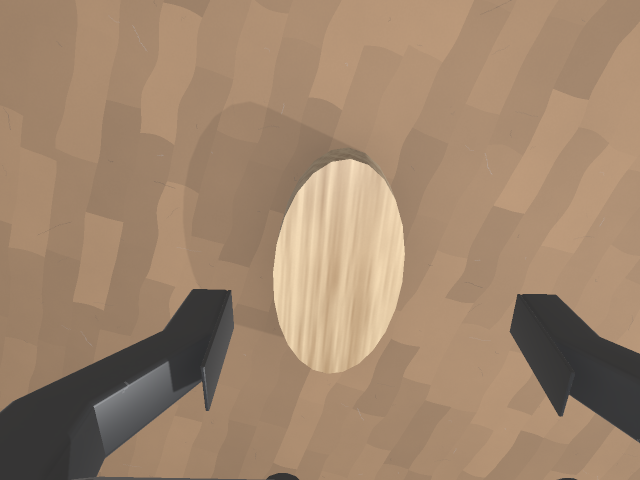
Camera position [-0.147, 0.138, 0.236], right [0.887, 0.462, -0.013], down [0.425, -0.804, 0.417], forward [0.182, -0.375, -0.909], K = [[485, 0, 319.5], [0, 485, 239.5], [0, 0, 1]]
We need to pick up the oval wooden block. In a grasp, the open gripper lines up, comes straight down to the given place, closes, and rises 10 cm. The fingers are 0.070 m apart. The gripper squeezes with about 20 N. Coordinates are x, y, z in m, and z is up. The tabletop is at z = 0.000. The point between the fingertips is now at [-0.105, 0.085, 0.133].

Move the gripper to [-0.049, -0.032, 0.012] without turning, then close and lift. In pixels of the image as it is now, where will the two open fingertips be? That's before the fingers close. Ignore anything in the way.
[278, 383] and [397, 385]

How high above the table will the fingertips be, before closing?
0.012 m

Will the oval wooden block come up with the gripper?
No

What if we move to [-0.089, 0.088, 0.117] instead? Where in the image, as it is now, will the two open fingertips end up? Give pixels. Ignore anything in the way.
[300, 291] and [547, 295]

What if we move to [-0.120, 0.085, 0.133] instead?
[178, 285] and [464, 289]

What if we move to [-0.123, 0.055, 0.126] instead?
[135, 349] and [386, 353]

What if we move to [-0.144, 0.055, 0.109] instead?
[89, 288] and [320, 291]

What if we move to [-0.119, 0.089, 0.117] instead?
[202, 244] and [460, 248]

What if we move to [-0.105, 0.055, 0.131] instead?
[194, 385] and [445, 389]

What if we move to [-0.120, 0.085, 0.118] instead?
[193, 257] and [450, 261]
